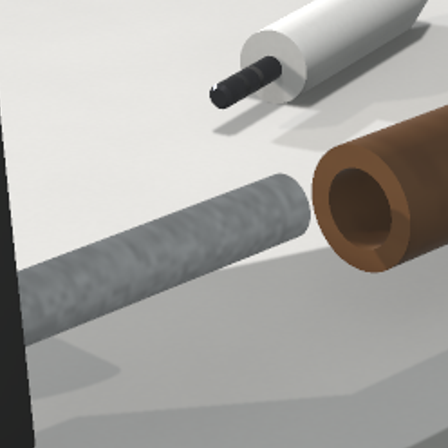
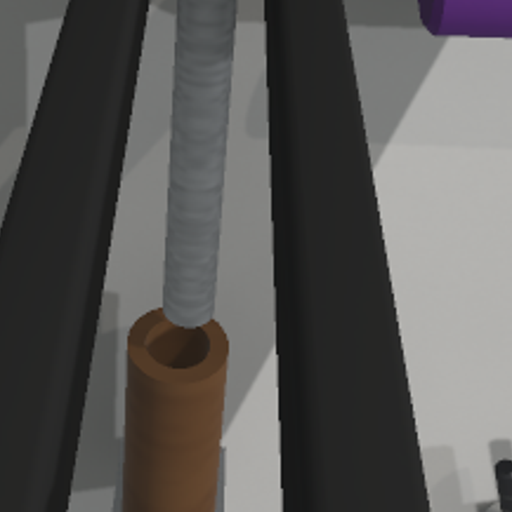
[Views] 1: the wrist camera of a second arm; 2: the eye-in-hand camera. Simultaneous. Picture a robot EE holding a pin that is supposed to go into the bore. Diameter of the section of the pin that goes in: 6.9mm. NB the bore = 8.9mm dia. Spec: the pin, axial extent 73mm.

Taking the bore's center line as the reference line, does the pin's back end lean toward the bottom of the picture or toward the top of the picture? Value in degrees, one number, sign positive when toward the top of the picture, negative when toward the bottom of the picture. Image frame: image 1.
0
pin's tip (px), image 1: (286, 205)
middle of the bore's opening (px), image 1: (359, 208)
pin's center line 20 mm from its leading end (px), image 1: (138, 263)
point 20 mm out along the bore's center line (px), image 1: (219, 264)
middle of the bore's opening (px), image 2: (177, 343)
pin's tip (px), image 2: (188, 307)
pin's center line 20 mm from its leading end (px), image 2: (195, 187)
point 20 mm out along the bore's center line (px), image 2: (184, 230)
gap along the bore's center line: 0.95 cm
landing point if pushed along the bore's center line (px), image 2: (185, 360)
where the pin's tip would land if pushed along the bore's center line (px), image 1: (351, 180)
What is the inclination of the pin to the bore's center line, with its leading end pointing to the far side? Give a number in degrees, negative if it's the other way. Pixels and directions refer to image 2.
0
